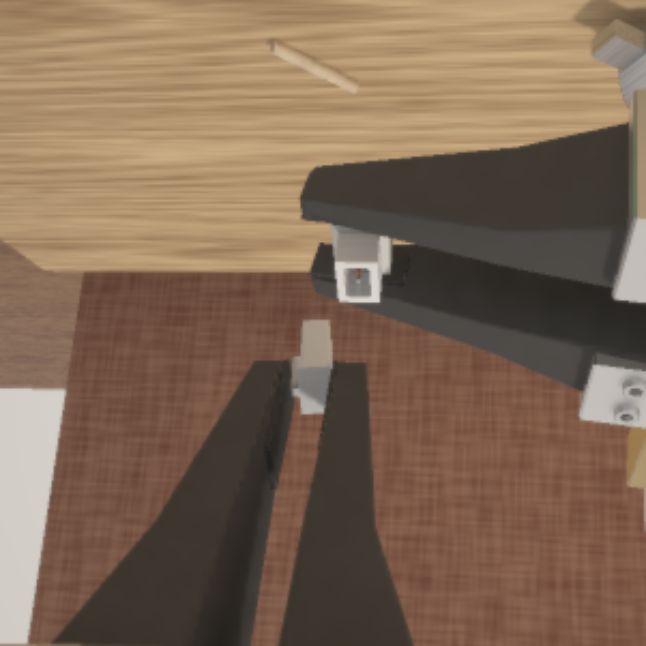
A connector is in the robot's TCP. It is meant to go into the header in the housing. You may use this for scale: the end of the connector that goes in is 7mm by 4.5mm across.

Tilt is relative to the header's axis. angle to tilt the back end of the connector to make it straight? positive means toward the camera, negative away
-19.4°
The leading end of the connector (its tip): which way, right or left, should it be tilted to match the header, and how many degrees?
Right, 3.6°
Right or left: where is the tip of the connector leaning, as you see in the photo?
left
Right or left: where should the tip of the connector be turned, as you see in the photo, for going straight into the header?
right
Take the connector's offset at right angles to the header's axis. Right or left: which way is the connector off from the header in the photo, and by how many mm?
Left, 5.8 mm
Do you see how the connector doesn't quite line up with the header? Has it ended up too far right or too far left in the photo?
It's ended up too far left.
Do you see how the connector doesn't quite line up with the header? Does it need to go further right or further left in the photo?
It needs to go further right.
